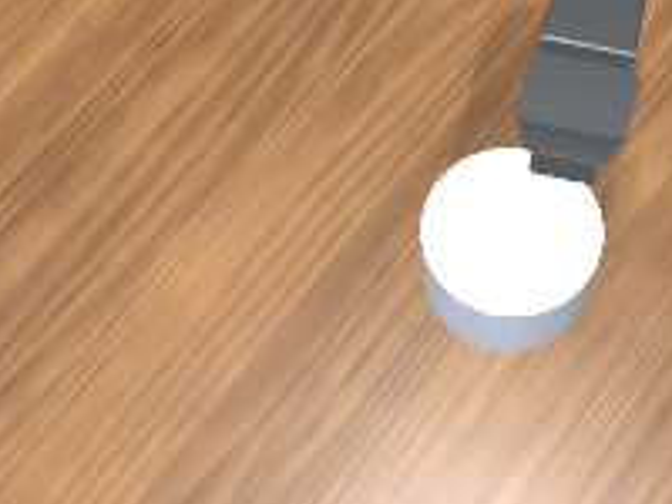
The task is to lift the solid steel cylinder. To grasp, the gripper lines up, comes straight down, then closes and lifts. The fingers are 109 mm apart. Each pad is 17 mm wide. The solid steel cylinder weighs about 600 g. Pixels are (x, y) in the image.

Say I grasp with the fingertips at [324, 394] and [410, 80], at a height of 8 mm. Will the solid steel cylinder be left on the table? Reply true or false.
true
